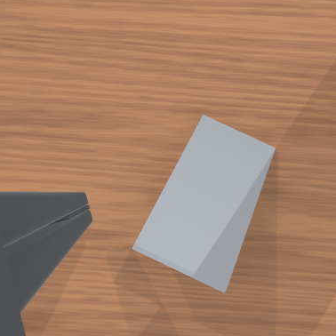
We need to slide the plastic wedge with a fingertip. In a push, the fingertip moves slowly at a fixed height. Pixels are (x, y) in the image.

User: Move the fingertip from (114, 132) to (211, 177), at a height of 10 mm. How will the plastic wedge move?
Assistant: It slides, and turns clockwise by about 35° (seen from above).
